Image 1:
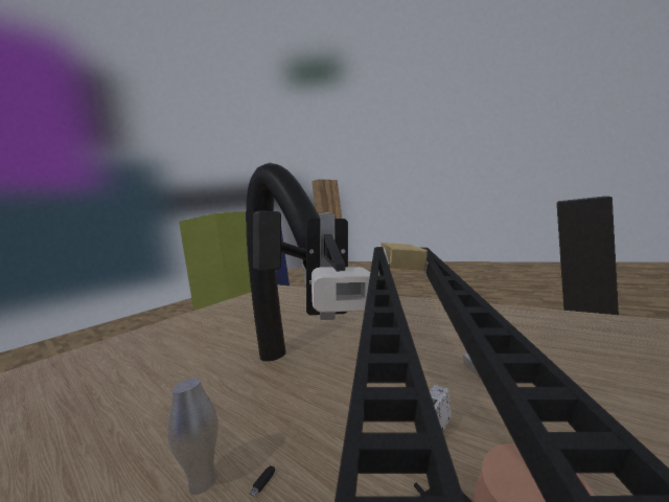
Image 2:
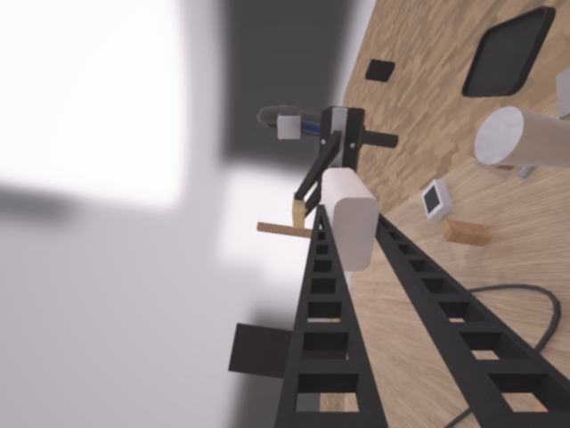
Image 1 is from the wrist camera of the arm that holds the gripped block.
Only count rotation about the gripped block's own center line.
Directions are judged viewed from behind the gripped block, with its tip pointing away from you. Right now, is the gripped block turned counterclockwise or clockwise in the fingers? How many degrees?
Clockwise, 4°
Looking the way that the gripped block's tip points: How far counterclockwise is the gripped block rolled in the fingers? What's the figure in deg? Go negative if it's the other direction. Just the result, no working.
-4
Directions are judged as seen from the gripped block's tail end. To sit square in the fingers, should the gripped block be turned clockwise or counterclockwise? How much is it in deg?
Counterclockwise, 4°
